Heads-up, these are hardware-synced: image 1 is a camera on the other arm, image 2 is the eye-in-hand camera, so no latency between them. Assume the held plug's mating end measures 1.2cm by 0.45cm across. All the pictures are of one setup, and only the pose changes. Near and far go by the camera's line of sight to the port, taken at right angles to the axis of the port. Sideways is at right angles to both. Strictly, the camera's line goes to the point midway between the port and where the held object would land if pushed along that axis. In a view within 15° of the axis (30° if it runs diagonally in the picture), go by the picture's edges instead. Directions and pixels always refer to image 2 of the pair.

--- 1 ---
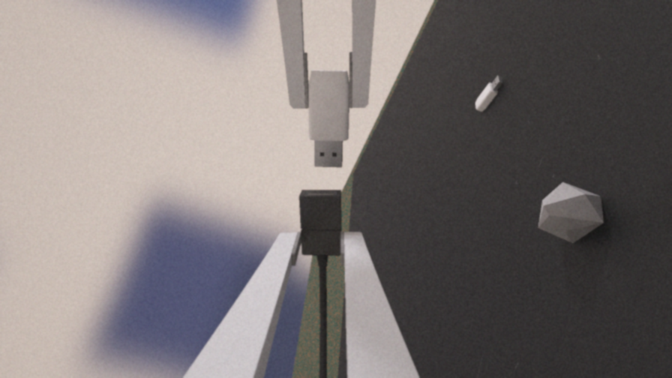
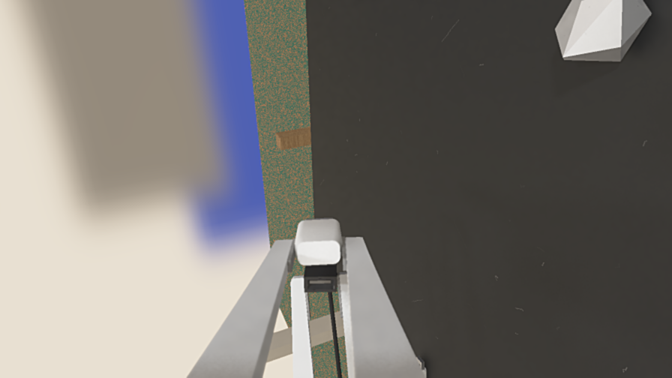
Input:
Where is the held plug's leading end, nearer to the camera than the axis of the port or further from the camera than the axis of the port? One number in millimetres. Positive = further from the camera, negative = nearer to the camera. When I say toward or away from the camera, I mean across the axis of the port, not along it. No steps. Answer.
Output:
-29.7
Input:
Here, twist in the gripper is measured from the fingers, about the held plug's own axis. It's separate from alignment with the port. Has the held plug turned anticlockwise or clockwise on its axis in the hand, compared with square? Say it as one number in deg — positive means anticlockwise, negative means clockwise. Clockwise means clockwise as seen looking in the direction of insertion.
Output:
0.0
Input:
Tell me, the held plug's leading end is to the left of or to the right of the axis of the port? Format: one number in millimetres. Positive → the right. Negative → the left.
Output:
-2.9
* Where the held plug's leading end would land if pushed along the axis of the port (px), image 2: (319, 221)

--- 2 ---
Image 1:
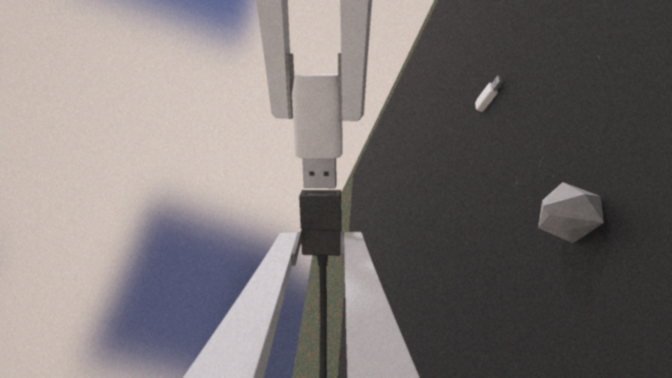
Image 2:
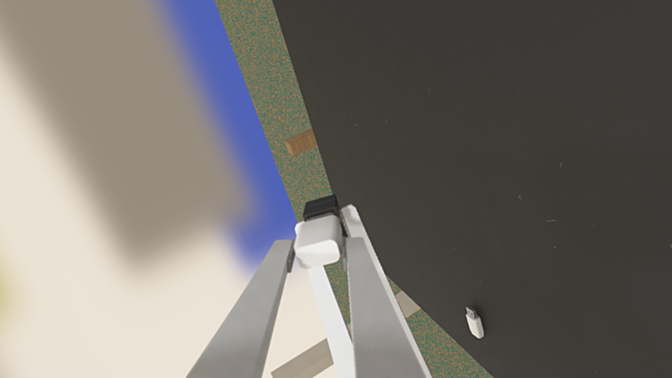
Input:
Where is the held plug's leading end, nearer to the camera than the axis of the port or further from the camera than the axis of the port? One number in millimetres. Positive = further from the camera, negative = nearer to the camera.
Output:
0.0
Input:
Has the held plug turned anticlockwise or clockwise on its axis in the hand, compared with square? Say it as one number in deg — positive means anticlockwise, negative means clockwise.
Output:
13.3
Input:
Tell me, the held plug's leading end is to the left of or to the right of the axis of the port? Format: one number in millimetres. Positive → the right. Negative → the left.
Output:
0.1
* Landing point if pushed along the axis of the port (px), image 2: (321, 219)

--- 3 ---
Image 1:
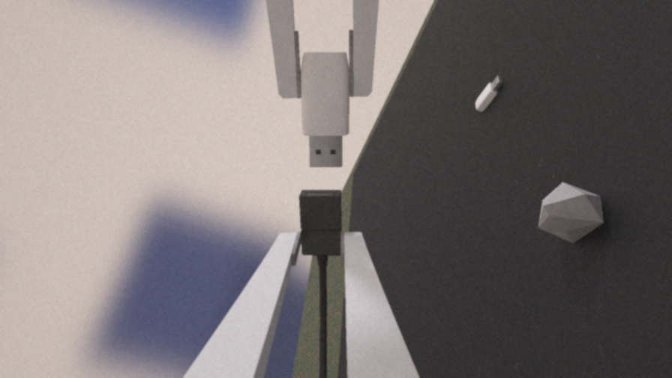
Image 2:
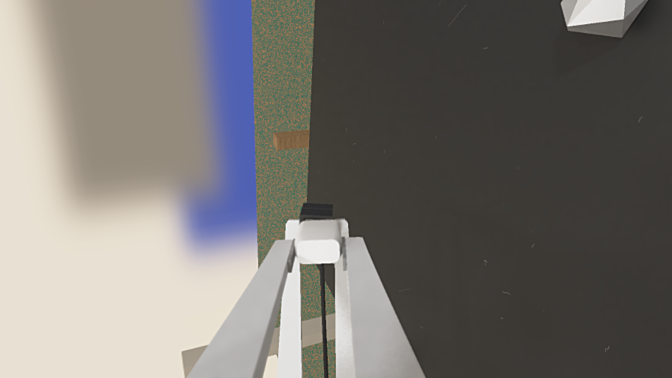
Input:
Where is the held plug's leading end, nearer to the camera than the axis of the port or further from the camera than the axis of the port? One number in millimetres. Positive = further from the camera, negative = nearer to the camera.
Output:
-2.6
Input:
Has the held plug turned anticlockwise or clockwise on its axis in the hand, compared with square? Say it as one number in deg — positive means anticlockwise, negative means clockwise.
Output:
-0.2
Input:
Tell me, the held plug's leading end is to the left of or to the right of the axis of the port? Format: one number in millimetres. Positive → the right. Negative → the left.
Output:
1.9
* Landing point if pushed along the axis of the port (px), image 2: (320, 218)

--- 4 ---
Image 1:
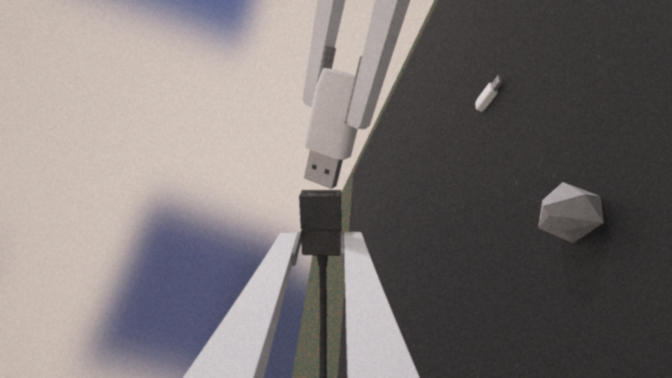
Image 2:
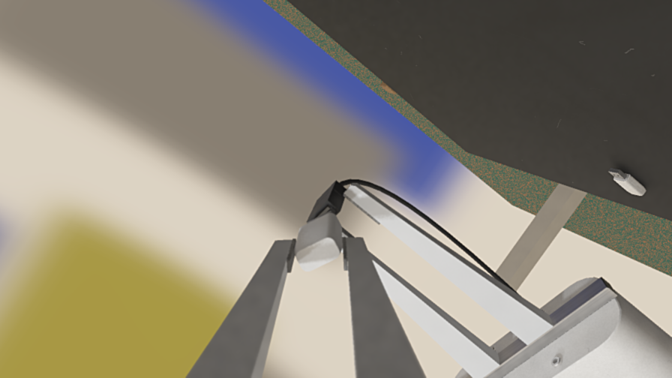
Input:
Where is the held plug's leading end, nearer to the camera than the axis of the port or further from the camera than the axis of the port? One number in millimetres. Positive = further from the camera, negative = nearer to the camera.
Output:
0.0
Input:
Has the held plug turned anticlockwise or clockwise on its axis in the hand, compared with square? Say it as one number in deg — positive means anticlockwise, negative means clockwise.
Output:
25.2
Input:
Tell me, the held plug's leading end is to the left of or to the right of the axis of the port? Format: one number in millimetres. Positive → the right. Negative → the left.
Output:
-0.1
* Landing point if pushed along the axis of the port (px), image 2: (323, 216)

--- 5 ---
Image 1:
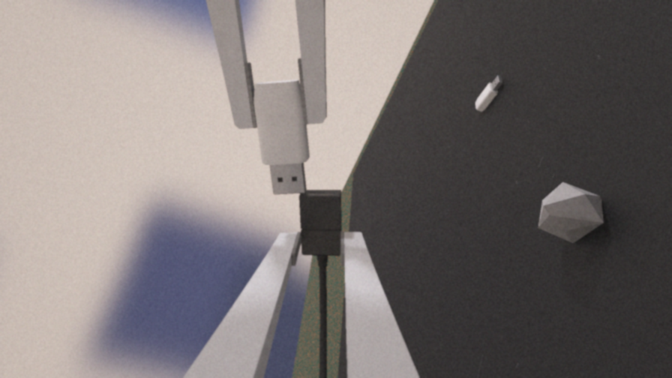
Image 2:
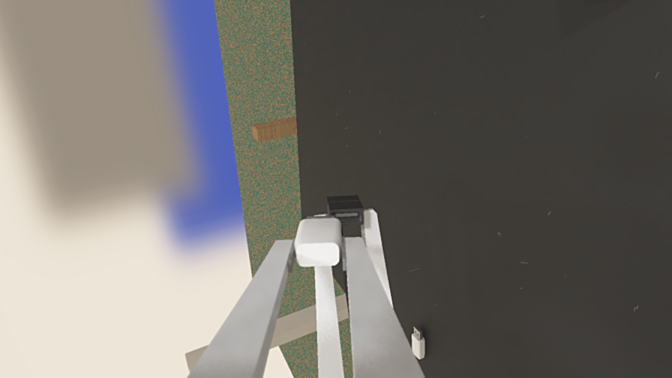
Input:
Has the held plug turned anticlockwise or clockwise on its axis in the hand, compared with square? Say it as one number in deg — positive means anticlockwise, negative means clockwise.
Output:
0.0
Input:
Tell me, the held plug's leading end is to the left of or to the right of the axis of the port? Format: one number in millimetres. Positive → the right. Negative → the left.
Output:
-11.2
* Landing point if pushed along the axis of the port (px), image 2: (321, 220)
